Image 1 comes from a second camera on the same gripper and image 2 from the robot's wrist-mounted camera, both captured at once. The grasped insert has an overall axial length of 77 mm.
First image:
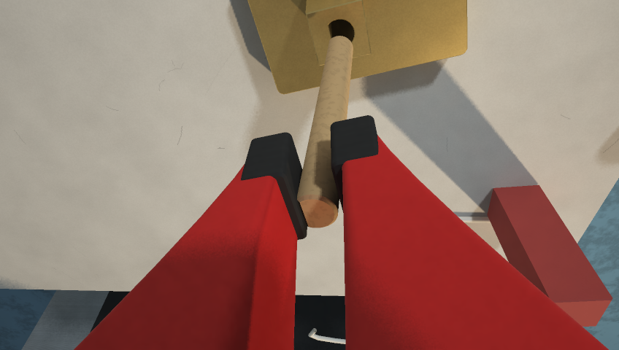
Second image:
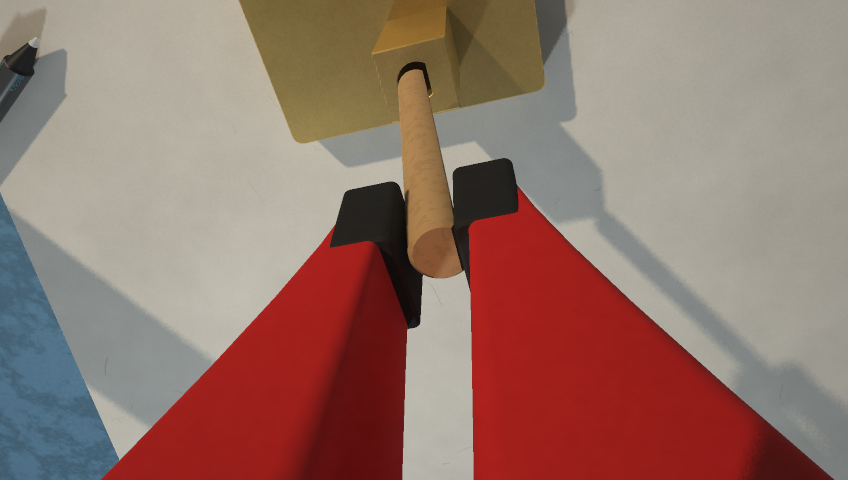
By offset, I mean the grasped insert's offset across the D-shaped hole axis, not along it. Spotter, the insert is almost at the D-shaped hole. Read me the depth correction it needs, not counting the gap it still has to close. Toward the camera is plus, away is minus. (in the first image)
+1.3 mm

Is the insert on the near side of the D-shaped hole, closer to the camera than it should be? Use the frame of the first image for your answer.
No

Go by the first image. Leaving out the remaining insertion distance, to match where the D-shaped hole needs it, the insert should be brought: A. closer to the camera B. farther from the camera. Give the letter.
A

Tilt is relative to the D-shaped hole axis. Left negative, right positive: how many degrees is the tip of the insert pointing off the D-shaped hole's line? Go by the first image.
6°

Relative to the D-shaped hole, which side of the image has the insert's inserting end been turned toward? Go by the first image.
Right

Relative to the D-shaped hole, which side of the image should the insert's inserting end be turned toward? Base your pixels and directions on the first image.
Left
